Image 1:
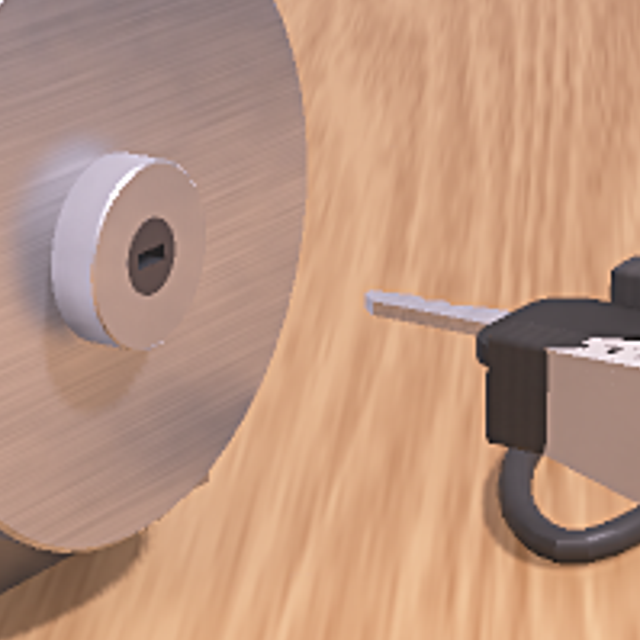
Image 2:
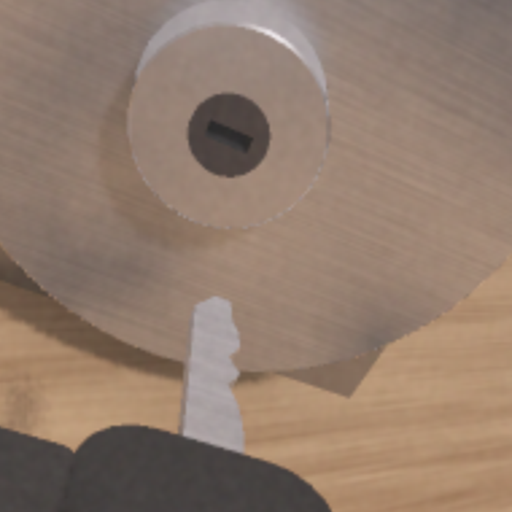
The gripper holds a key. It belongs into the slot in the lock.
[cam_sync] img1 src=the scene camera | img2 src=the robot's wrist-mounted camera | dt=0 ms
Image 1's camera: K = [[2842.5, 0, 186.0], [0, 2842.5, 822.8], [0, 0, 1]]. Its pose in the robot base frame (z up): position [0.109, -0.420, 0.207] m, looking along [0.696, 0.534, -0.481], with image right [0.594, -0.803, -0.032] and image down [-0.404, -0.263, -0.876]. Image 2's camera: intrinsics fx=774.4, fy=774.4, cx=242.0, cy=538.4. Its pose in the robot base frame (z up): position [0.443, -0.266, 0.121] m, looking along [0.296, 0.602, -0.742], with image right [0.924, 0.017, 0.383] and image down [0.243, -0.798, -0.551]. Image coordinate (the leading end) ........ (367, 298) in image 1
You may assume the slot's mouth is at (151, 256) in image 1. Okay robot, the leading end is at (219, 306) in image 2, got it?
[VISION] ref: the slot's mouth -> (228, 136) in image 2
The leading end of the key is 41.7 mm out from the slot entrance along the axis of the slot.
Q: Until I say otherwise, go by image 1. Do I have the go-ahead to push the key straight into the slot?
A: Yes. It's lined up and straight, so push it straight in.
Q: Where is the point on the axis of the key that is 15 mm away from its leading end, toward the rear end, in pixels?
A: (451, 315)
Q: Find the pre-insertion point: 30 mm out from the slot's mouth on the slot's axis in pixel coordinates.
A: (305, 286)
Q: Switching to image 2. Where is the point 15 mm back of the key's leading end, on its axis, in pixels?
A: (214, 392)
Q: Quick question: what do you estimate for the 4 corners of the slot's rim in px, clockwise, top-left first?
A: (210, 119), (253, 137), (246, 153), (204, 135)
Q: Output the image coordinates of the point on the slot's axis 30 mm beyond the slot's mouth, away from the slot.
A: (222, 250)
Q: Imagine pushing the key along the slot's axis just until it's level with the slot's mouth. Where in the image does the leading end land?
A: (229, 136)
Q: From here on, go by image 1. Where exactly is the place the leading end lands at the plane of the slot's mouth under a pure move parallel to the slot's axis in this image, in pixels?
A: (151, 256)
